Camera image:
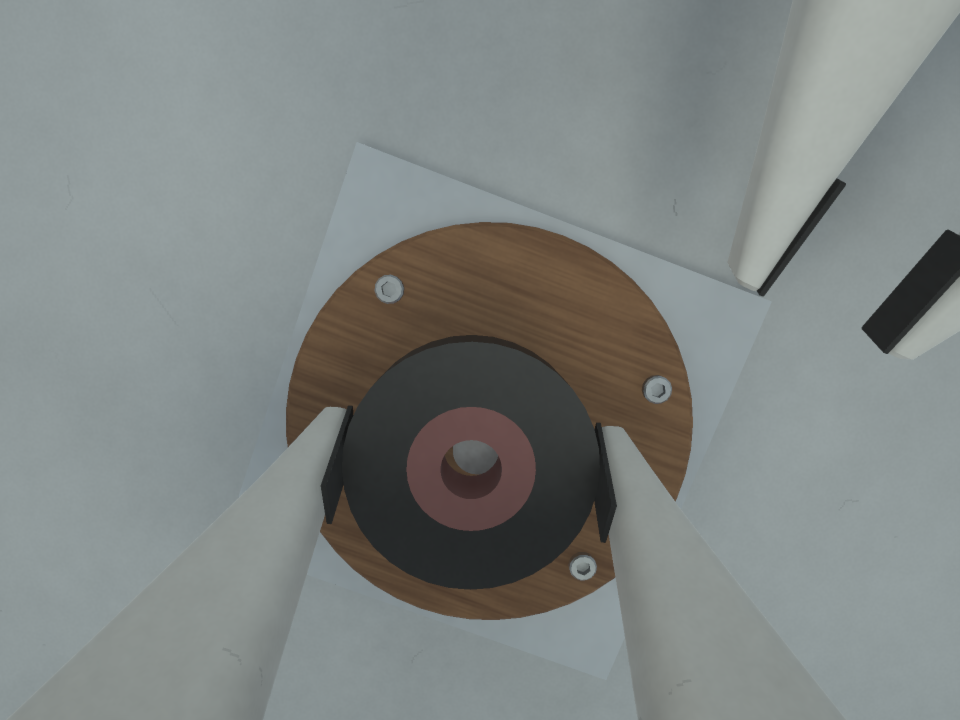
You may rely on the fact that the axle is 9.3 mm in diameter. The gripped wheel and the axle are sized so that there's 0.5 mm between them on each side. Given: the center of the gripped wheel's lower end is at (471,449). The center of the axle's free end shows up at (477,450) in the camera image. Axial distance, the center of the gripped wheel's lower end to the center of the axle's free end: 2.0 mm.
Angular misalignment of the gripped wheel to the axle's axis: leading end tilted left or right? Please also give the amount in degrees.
Left, 1°
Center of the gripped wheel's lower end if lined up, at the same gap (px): (477,453)
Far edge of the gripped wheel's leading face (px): (465,557)
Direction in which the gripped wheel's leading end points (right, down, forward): [-0.01, -0.15, 0.99]

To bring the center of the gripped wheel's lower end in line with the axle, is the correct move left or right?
Right

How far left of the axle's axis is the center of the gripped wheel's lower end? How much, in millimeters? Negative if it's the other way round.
1
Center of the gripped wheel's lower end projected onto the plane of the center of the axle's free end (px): (471,446)
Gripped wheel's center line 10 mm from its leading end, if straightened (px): (470,466)

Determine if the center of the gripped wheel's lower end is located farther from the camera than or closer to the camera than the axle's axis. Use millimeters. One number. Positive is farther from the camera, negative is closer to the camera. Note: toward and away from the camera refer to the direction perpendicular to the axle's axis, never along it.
-1

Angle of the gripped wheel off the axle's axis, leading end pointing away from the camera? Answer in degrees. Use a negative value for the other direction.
-1
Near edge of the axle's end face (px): (478,426)
